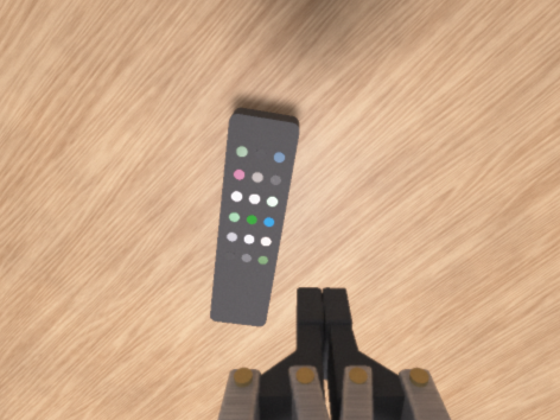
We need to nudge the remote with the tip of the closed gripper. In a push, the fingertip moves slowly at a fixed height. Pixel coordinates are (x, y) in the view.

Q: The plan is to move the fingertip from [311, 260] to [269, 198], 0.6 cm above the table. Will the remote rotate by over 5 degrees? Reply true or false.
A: true
